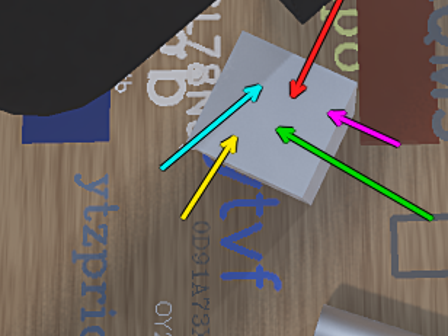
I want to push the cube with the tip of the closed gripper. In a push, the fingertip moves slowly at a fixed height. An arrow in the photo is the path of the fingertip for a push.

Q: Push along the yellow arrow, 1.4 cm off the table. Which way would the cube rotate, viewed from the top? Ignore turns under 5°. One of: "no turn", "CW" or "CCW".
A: CW
